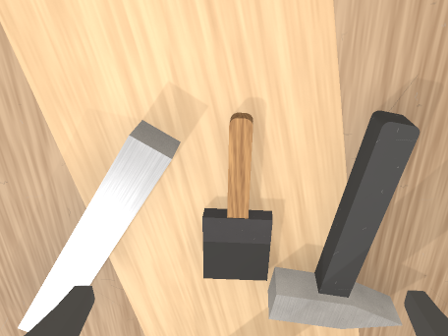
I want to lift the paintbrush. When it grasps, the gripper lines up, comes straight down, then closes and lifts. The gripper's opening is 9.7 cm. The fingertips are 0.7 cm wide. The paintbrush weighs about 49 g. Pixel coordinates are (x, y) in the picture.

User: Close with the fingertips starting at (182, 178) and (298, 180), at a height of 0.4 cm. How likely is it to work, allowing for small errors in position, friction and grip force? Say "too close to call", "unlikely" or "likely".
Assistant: likely
